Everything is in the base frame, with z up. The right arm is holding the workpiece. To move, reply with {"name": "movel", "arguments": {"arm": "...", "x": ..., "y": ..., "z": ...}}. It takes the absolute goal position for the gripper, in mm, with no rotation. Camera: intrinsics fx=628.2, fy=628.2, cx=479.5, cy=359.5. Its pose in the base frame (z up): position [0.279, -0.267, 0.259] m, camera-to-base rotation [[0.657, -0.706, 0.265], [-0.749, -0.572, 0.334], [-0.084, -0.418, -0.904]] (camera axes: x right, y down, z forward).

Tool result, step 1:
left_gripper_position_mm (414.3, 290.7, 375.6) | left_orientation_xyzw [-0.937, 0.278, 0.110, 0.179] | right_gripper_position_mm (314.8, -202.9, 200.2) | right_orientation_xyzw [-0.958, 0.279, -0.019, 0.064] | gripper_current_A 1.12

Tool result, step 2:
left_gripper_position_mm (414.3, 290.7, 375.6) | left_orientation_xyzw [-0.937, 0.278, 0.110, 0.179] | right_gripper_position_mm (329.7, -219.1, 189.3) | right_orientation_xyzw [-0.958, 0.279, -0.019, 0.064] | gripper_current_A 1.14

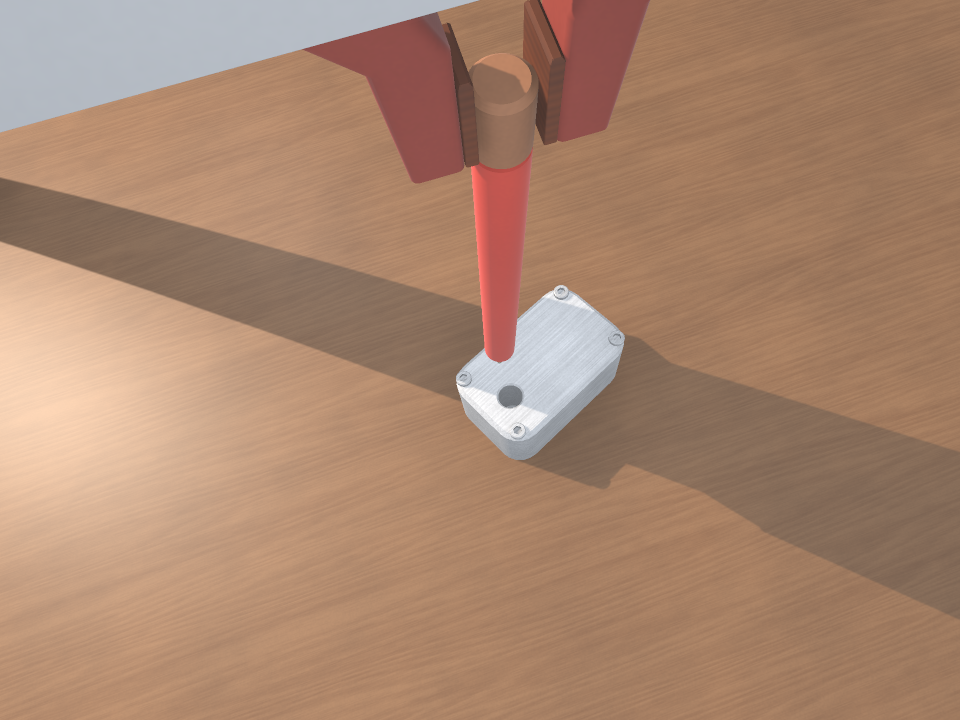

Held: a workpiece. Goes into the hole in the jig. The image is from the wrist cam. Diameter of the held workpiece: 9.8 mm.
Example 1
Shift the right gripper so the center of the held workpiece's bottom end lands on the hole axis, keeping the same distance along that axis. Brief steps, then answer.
Now at (329.7, -219.1, 189.3)
Move by (4.3, 0.8, 0.0)
x: 329.7 + 4.3 = 334.0
y: -219.1 + 0.8 = -218.3
z: 189.3 + 0.0 = 189.3
Answer: {"name": "movel", "arguments": {"arm": "right", "x": 334.0, "y": -218.3, "z": 189.3}}

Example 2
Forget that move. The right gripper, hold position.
{"name": "movel", "arguments": {"arm": "right", "x": 329.7, "y": -219.1, "z": 189.3}}

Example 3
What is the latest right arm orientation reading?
[-0.958, 0.279, -0.019, 0.064]
